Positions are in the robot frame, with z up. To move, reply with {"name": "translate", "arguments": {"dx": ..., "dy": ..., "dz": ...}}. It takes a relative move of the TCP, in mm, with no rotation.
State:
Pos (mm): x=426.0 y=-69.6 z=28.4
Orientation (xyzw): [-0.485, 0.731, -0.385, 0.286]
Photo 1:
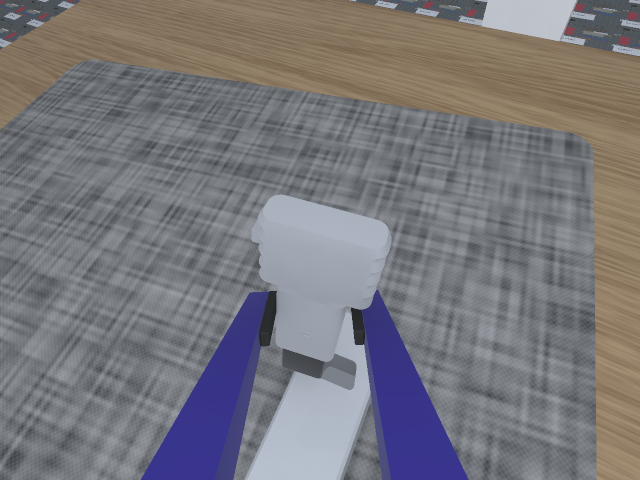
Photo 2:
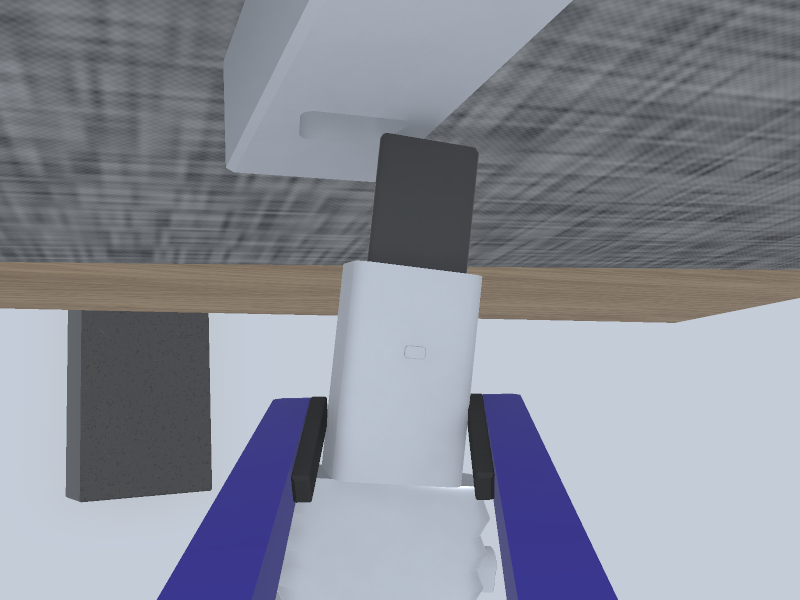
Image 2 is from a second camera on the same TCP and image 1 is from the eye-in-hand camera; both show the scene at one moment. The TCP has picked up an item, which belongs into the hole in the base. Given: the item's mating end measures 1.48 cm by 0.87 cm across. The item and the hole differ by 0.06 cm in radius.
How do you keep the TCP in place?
{"name": "translate", "arguments": {"dx": 0.0, "dy": 0.0, "dz": 0.0}}
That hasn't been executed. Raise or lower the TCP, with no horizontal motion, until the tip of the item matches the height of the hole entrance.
{"name": "translate", "arguments": {"dx": 0.0, "dy": 0.0, "dz": -2.8}}
